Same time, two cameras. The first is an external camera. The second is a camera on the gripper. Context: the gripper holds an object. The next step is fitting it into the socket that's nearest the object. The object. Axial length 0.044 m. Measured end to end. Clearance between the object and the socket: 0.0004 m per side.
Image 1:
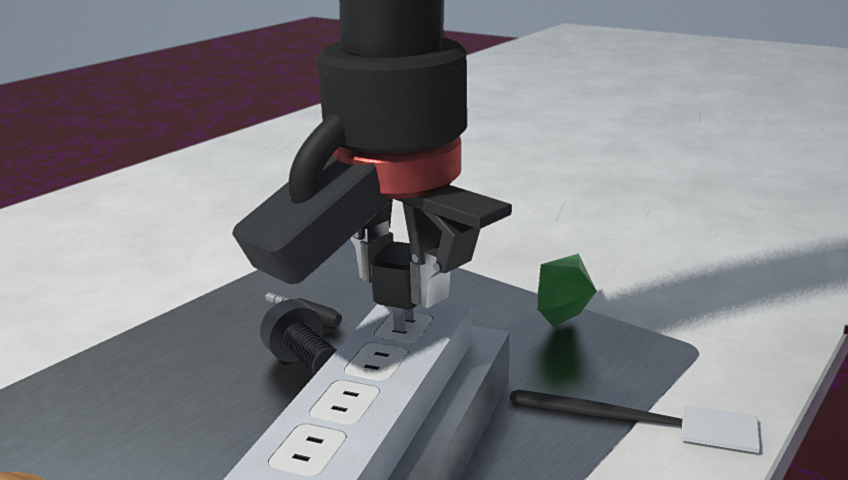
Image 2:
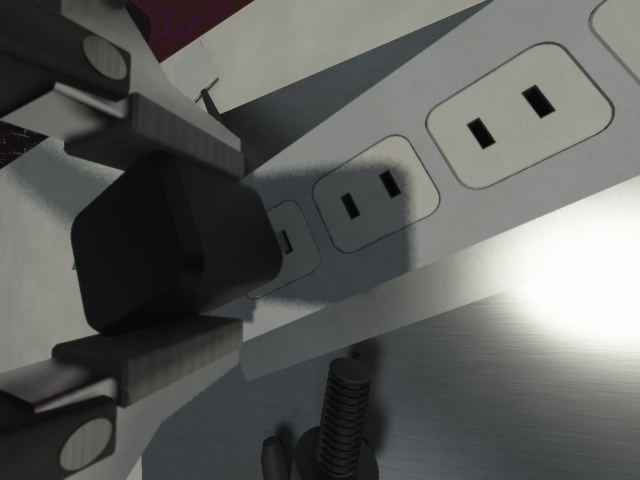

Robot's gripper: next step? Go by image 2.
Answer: It's lined up and straight, so push it straight in.

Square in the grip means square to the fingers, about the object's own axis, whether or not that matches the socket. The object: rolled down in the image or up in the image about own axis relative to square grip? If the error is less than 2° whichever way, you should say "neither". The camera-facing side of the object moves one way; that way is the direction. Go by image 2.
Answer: Up
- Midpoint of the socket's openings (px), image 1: (404, 325)
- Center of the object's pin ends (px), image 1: (404, 325)
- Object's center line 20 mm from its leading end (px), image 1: (402, 293)
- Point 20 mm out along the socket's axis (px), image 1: (402, 293)
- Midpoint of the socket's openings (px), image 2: (270, 250)
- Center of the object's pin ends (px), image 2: (270, 250)
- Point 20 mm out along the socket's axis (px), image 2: (226, 249)
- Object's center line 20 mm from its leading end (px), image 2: (226, 249)
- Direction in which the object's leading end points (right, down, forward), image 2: [0.38, 0.06, 0.92]
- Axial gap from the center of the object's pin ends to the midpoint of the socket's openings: 0.2 mm
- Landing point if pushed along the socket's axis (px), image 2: (270, 250)
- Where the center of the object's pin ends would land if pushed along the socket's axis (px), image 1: (404, 325)
